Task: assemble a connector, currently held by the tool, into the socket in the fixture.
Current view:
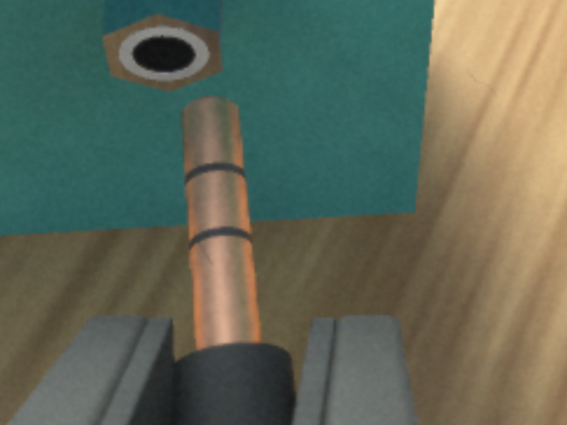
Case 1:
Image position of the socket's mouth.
(164, 54)
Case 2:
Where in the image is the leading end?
(209, 106)
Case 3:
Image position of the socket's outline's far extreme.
(164, 72)
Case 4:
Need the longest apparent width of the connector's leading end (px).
41 px
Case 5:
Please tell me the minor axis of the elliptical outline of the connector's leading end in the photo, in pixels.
22 px
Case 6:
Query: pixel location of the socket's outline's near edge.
(163, 35)
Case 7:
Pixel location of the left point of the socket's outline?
(132, 53)
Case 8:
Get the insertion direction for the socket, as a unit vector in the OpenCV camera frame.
[-0.09, -0.77, 0.63]
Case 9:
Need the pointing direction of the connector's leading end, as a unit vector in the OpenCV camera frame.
[-0.16, -0.79, 0.59]
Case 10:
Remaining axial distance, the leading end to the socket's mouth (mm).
5 mm
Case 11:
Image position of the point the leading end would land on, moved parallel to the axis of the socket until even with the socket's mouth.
(209, 69)
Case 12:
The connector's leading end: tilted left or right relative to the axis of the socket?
left
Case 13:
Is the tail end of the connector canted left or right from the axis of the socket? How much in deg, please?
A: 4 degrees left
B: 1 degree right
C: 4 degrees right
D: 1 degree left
C
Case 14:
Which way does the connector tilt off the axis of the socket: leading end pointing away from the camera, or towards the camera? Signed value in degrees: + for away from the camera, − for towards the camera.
-2
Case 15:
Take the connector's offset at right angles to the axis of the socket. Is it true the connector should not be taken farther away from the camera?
Yes
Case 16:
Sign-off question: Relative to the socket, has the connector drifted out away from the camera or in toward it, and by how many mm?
Out away from the camera, 3 mm
